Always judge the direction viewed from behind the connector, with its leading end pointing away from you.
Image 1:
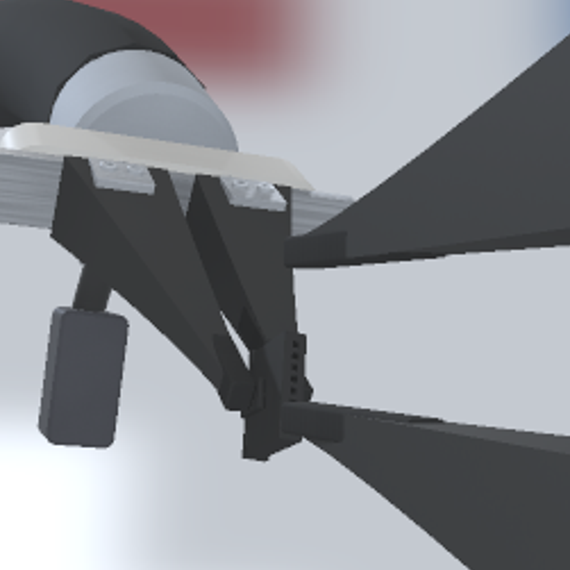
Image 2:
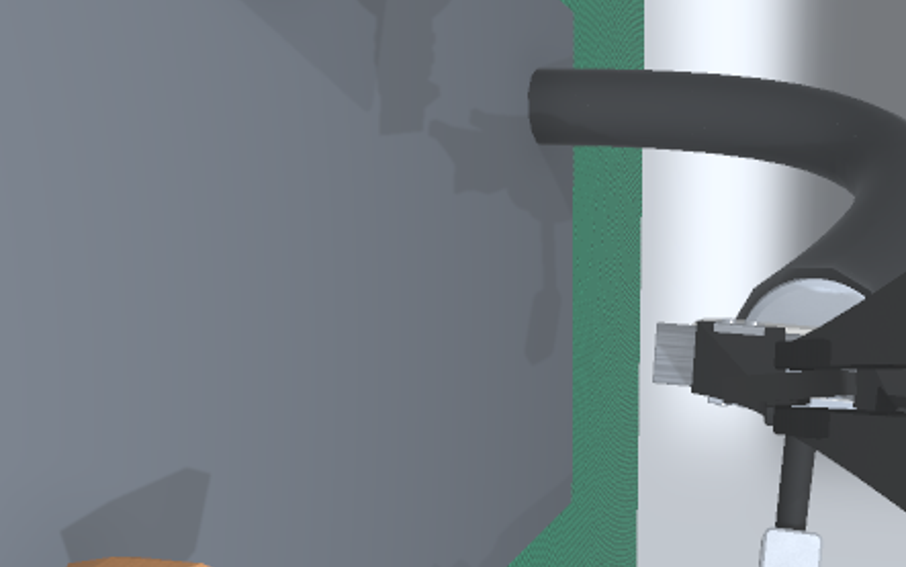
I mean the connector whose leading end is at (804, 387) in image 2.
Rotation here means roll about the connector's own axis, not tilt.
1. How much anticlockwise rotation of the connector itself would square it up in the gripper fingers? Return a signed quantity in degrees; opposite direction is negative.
-5

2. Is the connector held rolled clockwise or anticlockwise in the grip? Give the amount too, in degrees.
anticlockwise, 5 deg

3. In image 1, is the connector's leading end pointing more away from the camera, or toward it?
toward
